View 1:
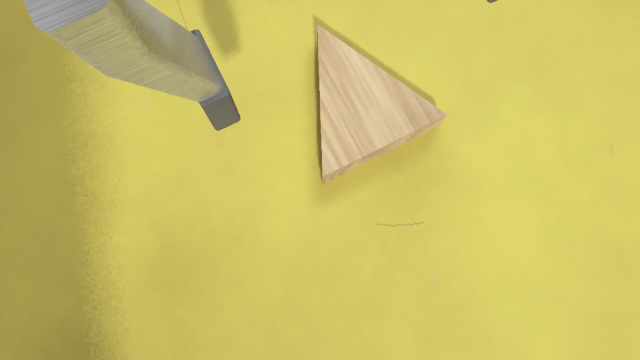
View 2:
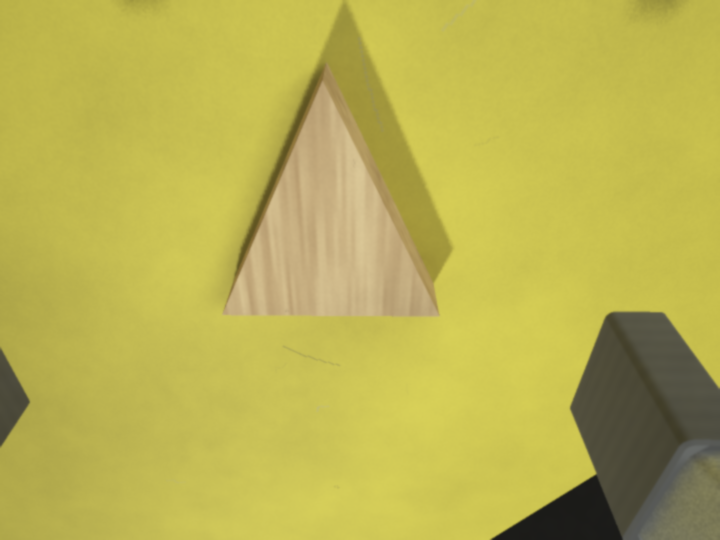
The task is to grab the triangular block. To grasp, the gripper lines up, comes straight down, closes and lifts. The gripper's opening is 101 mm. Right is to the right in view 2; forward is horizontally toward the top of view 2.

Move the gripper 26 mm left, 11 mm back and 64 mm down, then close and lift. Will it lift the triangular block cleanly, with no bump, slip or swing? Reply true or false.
false

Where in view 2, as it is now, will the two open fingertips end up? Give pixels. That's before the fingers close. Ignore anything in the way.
[57, 222] and [407, 227]

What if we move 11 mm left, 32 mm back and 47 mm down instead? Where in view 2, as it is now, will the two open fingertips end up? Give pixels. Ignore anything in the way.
[106, 316] and [462, 321]
